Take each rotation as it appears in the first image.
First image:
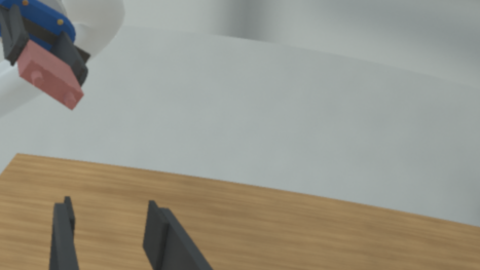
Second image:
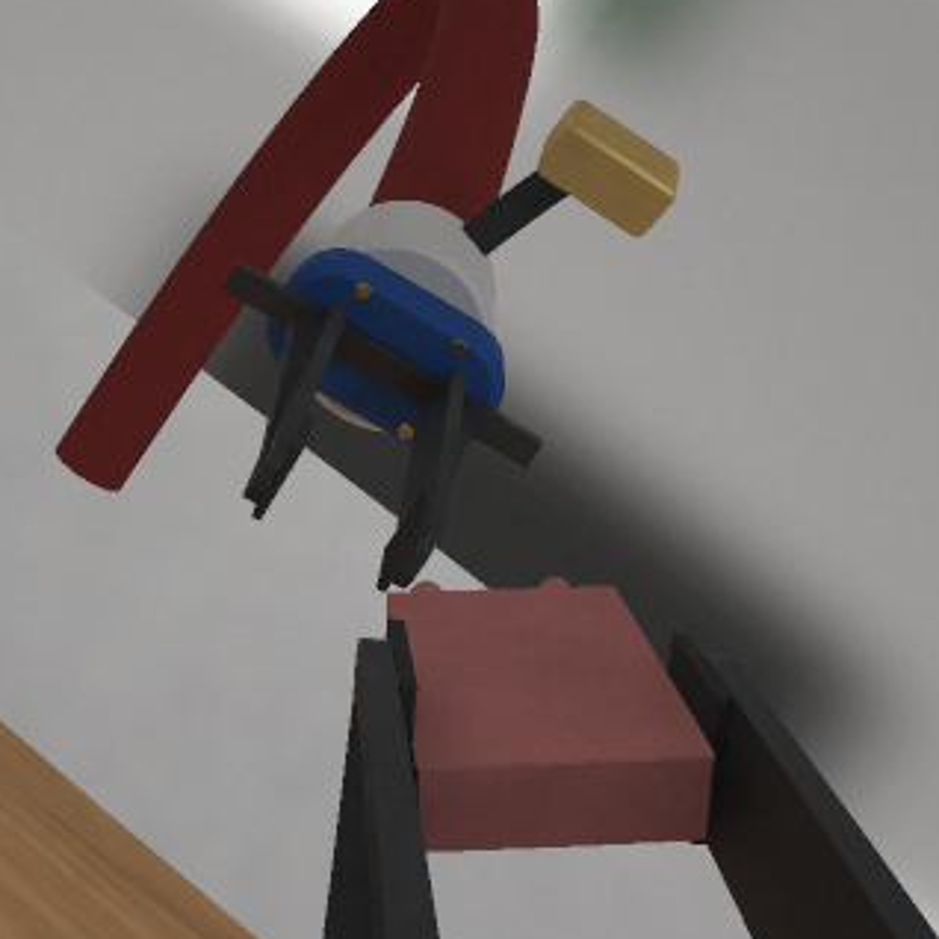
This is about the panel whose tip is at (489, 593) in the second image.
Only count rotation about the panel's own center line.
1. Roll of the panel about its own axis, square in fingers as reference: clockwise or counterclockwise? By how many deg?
clockwise, 4.7 deg

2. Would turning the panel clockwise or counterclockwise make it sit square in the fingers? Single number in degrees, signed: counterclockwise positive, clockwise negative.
4.7
